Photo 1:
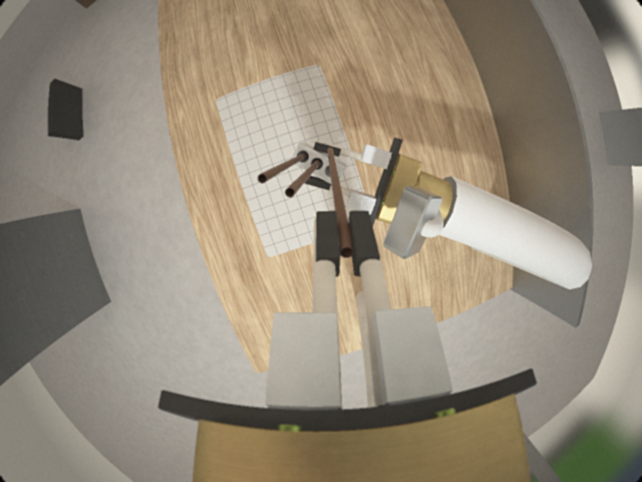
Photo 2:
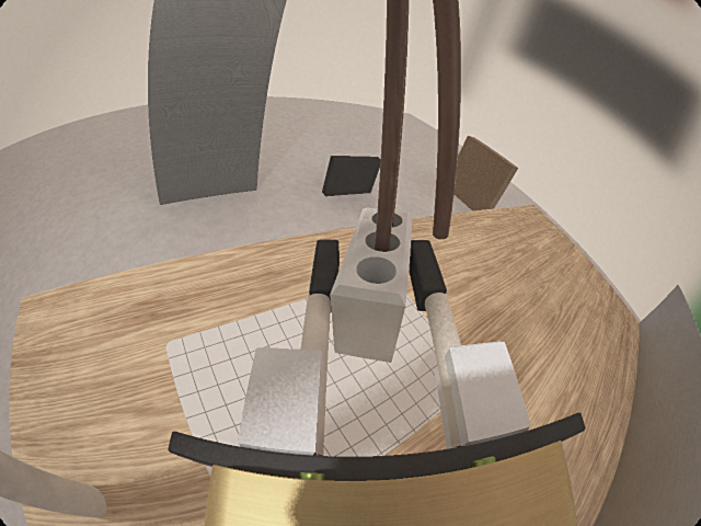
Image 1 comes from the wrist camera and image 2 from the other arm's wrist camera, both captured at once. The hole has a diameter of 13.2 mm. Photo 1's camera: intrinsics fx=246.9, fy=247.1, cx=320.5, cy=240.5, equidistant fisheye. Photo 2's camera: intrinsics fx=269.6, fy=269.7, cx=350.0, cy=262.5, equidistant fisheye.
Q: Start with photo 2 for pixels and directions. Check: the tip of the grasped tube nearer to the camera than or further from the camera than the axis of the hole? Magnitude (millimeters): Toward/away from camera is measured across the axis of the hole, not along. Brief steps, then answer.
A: Leading end at (440, 233), hole at (376, 269)
Gap along the axis ≈ 10.2 mm
Pushed straight in, it lands at (434, 257)
Its miss has a component of 22.5 px further from the camera
Scale that way ≈ 1.85 px/mm
Offset = 22.5 / 1.85 = 12.2 mm
Final answer: 12.2 mm further

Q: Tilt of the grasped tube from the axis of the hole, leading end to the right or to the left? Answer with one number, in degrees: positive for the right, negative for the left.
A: 6

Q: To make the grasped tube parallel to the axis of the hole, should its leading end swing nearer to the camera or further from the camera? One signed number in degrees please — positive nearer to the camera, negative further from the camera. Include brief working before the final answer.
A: If it were straight, the grasped tube would be seen about 59° from end-on
It's seen about 48° from end-on
Its tail end leans 59 - 48 = 11° nearer to the camera, so its leading end points further from the camera
Final answer: 11
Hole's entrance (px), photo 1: (331, 171)
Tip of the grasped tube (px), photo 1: (330, 150)
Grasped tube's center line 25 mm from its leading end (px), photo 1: (331, 156)
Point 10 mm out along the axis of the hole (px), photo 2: (378, 244)
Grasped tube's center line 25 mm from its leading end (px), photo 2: (446, 167)
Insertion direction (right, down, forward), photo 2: [-0.01, 0.77, 0.64]
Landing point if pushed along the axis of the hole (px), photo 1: (330, 149)

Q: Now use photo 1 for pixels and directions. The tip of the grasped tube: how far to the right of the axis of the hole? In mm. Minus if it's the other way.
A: -0.7
